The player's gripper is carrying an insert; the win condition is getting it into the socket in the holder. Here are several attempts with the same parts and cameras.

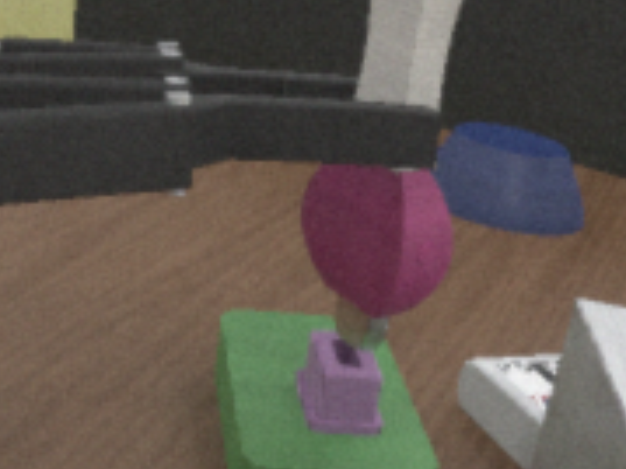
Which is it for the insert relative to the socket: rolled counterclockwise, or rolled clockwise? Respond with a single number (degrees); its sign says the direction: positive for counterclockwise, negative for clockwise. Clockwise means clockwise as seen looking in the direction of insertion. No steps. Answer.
29
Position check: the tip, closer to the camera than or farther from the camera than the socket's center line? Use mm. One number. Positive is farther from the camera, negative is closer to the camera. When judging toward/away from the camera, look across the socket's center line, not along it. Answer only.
-5.8
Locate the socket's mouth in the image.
x=345, y=352

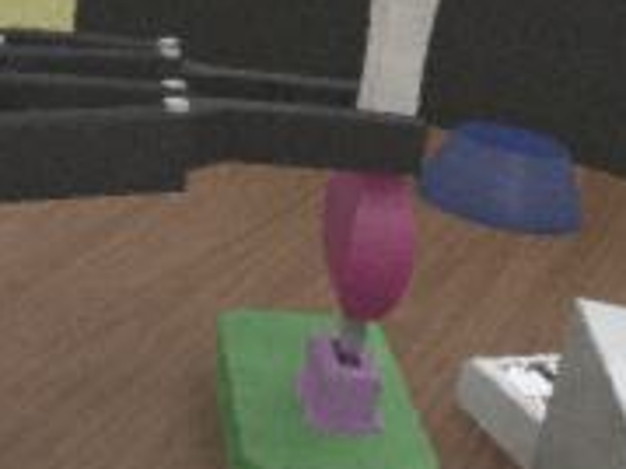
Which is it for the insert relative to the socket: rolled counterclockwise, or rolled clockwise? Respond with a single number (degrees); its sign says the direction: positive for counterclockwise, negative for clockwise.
0
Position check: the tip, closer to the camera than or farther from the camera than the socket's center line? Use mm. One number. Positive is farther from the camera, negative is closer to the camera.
0.0
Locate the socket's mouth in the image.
x=345, y=352

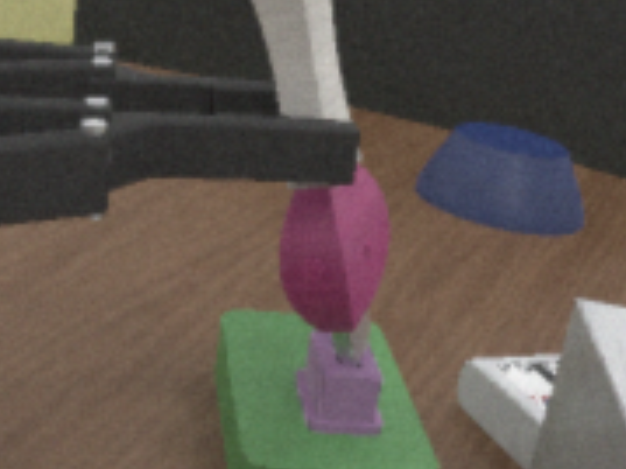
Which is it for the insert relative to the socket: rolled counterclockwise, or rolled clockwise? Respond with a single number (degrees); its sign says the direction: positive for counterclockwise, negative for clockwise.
-26
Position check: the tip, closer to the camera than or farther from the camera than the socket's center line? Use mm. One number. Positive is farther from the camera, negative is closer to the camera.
-3.6
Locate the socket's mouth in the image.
x=345, y=352

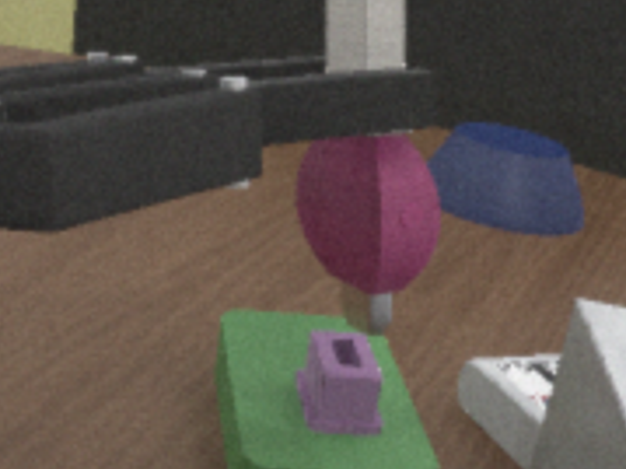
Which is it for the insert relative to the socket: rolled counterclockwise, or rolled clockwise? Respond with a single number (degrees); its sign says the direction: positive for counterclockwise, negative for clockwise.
23
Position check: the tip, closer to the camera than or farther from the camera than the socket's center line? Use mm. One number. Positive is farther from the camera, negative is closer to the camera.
-10.9
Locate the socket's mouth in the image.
x=345, y=352

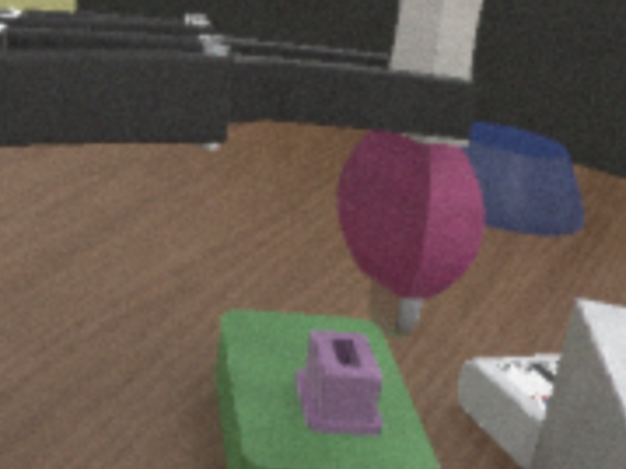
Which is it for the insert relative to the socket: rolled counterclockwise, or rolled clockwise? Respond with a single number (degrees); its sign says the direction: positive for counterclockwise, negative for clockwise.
21
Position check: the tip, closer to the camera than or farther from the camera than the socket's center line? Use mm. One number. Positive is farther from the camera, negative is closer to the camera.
-10.3
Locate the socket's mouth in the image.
x=345, y=352

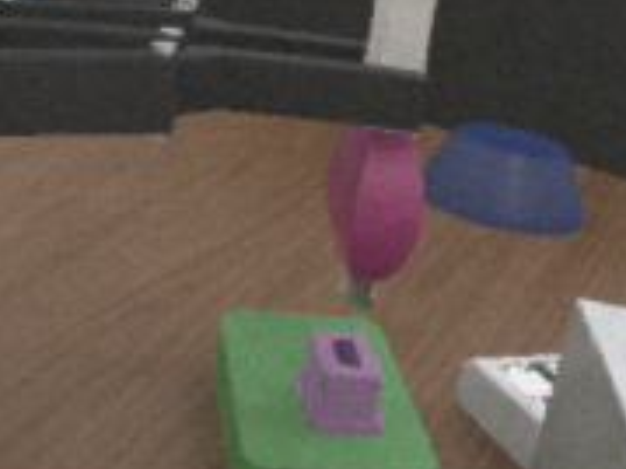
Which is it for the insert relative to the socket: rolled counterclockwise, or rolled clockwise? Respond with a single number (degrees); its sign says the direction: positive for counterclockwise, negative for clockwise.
0
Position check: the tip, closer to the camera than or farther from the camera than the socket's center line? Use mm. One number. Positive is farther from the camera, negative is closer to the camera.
0.1
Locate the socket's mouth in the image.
x=345, y=352

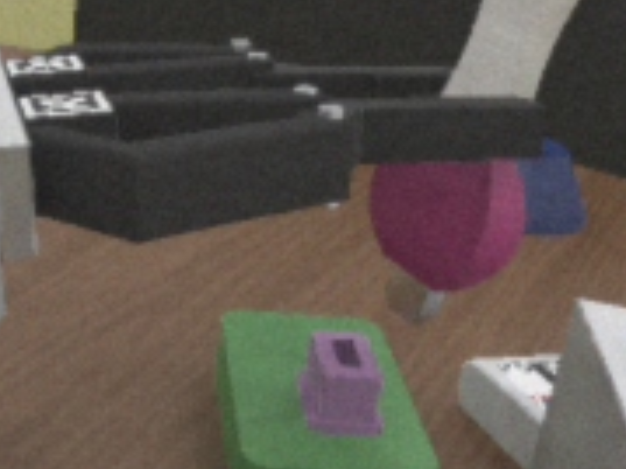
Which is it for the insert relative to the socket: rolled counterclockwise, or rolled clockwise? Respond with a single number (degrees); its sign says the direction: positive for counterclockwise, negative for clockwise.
33
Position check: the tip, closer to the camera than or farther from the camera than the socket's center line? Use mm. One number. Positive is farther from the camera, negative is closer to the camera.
3.8
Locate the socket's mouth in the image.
x=345, y=352

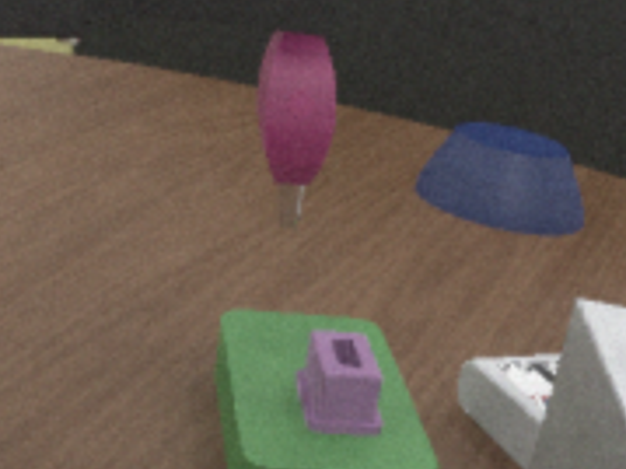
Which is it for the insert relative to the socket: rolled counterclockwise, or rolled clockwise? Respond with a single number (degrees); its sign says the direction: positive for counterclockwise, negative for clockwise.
-3
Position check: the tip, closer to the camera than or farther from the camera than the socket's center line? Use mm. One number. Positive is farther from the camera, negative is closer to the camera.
4.8
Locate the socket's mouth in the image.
x=345, y=352
